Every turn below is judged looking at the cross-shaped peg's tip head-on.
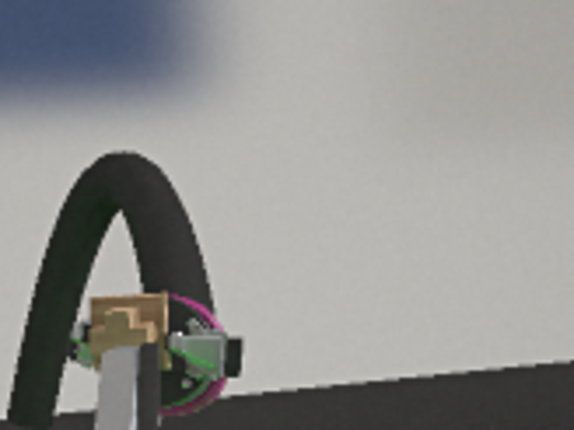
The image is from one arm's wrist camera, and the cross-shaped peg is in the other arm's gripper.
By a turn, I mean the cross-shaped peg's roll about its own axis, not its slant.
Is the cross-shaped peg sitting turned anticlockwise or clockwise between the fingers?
anticlockwise
